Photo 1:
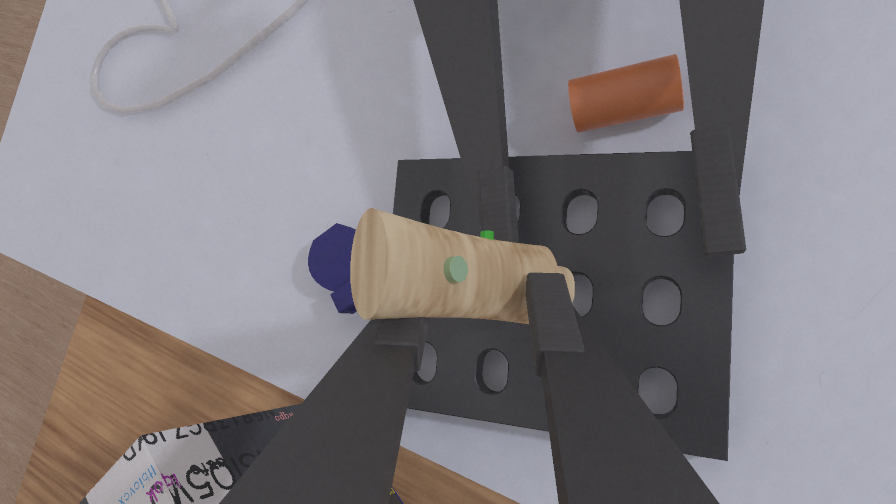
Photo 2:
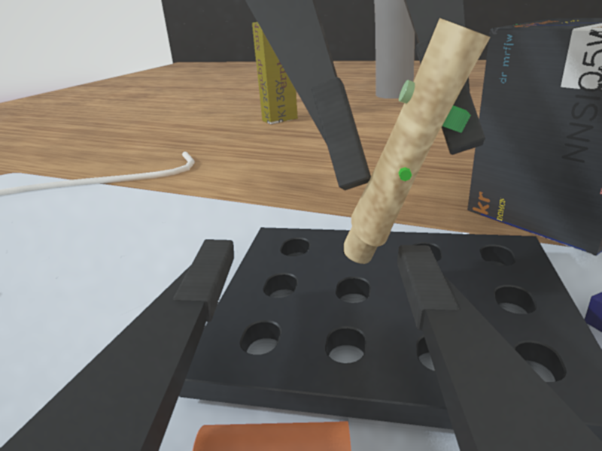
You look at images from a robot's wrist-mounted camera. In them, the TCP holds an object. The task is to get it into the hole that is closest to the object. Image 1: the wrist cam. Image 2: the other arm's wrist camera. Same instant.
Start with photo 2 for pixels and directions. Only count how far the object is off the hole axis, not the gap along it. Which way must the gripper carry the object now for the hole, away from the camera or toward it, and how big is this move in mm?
Away from the camera, 1.2 mm.
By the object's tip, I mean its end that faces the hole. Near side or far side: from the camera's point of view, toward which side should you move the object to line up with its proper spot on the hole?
Far side
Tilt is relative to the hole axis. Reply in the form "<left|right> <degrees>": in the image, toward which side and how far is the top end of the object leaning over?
right 22
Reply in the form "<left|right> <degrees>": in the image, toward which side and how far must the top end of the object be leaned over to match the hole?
left 22
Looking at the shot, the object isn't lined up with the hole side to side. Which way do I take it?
Left
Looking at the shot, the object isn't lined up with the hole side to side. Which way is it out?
Right
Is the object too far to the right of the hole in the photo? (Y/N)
Y
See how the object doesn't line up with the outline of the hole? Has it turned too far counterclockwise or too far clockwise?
counterclockwise
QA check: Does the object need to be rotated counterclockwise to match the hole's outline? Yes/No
No
